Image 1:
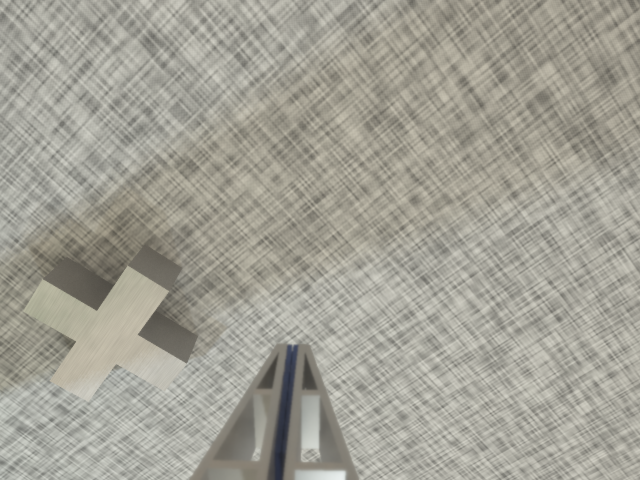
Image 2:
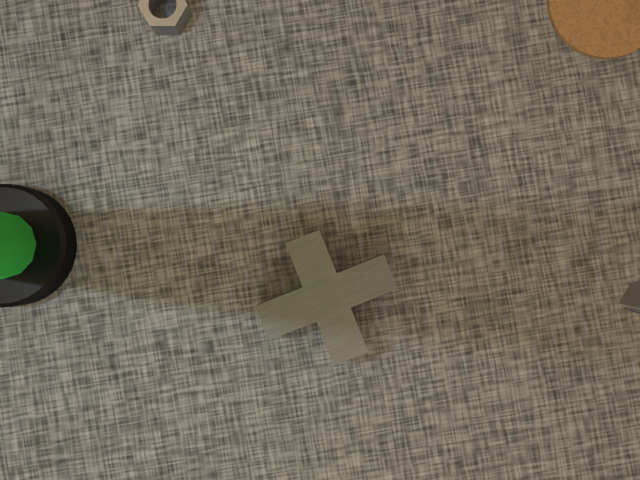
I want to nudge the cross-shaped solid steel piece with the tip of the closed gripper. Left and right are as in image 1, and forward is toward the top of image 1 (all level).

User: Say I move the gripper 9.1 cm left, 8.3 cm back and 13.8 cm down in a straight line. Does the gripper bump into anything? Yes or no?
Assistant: Yes
